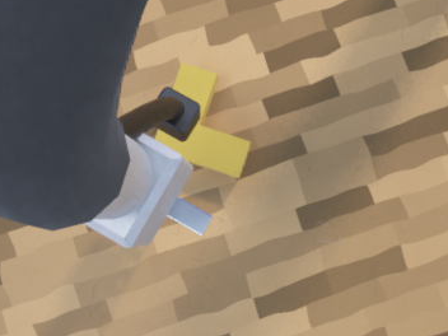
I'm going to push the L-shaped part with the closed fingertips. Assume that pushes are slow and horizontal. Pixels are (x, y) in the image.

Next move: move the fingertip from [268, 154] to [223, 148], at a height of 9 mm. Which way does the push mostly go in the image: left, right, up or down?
left

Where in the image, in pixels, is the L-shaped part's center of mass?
[198, 127]

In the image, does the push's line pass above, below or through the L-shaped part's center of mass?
Below it

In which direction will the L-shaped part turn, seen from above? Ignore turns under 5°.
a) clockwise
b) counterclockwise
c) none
a
